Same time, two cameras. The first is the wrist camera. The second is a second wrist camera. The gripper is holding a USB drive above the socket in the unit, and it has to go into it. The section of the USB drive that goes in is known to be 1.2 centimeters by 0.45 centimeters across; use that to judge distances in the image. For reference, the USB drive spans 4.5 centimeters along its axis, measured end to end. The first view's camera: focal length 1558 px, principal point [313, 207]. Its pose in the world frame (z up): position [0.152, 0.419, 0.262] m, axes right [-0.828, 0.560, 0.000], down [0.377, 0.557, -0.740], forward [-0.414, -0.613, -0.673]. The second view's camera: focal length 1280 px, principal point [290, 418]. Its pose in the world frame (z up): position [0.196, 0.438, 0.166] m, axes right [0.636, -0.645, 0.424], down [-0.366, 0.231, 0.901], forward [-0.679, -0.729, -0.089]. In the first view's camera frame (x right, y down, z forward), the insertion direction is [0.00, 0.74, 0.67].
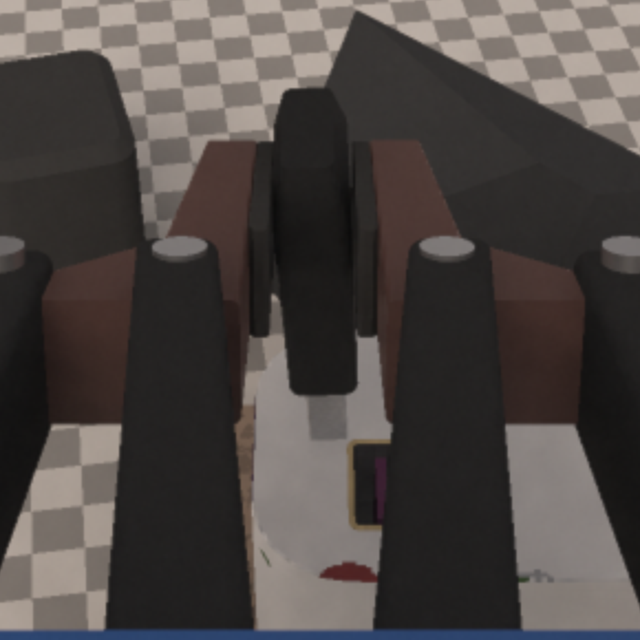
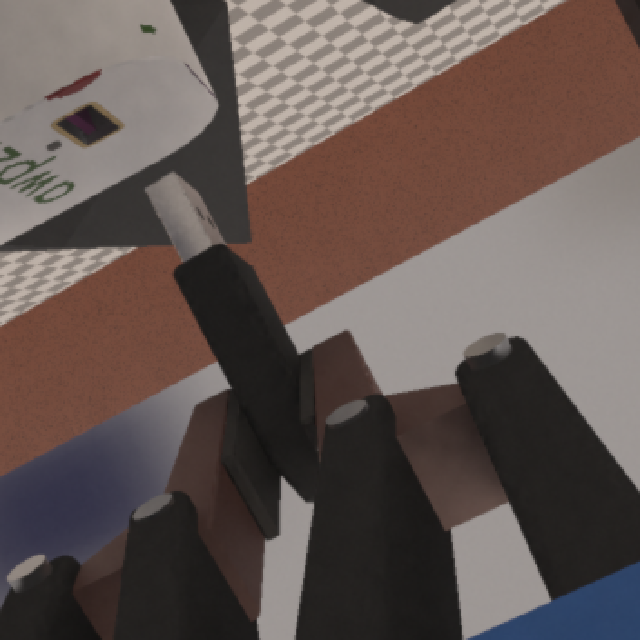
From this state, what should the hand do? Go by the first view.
Tilt the USB drive's rear end 3° right and 4° away from the camera, pivoting on its leading end. Move the USB drive 6 mm right and 3 mm towards the camera. Then slide it straight in.
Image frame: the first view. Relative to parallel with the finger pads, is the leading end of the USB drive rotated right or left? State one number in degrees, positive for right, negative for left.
3
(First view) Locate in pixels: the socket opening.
[374, 483]
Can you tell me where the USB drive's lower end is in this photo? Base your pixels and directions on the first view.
[328, 400]
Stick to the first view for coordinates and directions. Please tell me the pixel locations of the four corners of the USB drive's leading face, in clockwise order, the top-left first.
[309, 362], [345, 361], [347, 440], [309, 441]
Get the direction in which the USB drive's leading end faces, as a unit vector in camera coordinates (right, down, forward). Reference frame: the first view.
[0.05, 0.70, 0.72]
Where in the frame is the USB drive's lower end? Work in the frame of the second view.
[172, 190]
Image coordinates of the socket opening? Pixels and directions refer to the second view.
[88, 125]
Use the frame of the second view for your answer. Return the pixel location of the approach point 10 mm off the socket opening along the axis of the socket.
[119, 192]
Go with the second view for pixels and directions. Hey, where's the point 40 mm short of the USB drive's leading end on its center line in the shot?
[310, 455]
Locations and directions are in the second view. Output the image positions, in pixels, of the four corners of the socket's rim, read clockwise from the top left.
[54, 123], [89, 104], [120, 127], [87, 145]
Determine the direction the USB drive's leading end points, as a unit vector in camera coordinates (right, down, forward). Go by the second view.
[-0.46, -0.87, 0.16]
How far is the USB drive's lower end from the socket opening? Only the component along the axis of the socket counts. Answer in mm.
12 mm
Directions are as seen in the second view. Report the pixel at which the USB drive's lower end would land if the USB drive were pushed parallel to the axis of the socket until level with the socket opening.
[135, 111]
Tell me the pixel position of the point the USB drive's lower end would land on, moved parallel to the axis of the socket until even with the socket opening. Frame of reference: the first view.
[327, 462]
